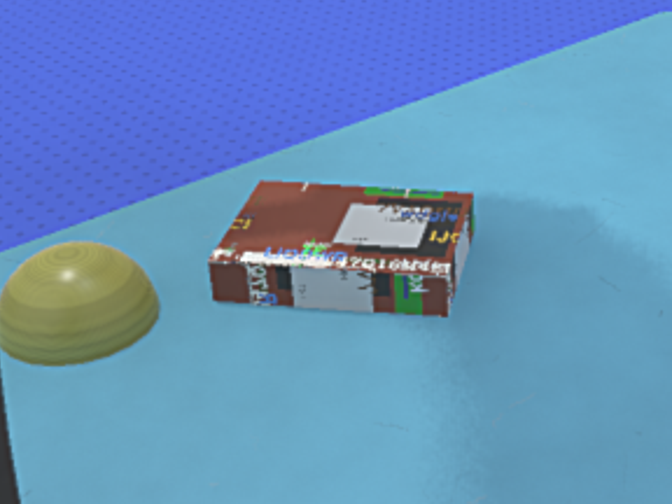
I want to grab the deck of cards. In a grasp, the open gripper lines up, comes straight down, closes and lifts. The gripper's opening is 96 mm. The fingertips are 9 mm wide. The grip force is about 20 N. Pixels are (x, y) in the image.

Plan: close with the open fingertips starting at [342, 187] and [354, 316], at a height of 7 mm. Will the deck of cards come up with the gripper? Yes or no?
Yes
